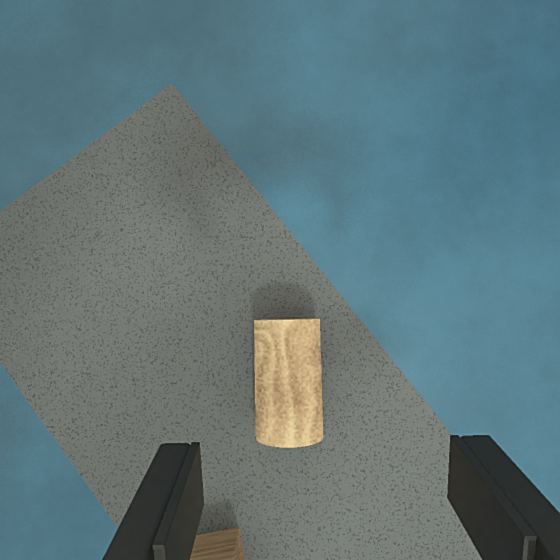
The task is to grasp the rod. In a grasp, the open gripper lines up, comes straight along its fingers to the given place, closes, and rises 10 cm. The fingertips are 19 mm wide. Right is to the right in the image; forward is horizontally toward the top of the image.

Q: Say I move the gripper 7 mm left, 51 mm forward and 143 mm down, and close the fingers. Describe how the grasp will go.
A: A finger catches its edge, and pushes it aside.

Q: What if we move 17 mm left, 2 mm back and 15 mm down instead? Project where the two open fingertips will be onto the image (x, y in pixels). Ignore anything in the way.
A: [158, 461] and [375, 455]

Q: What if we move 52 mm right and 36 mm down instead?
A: [363, 434] and [551, 429]
